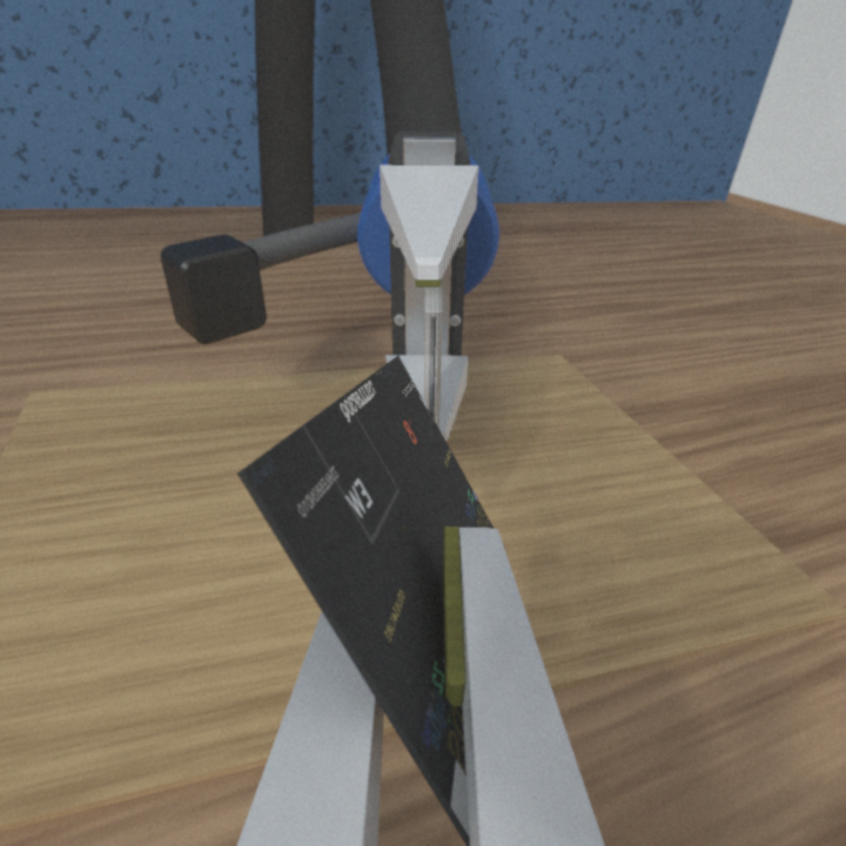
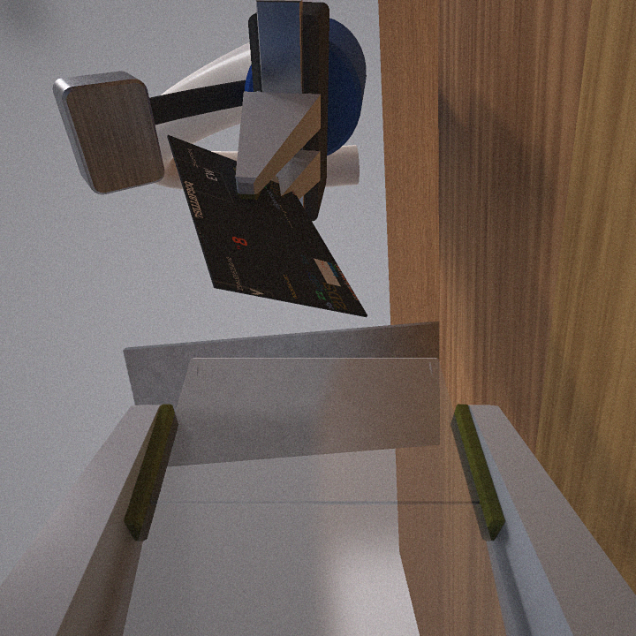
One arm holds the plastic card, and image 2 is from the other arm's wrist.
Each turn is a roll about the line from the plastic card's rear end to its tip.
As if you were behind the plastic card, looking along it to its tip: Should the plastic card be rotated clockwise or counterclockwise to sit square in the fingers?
clockwise
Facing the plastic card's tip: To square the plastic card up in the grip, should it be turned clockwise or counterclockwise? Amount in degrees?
counterclockwise, 30 degrees
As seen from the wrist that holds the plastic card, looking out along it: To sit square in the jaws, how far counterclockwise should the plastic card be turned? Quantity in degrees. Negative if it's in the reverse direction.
-30
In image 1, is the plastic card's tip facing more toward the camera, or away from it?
away
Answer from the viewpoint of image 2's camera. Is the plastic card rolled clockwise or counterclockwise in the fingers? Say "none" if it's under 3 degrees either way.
clockwise
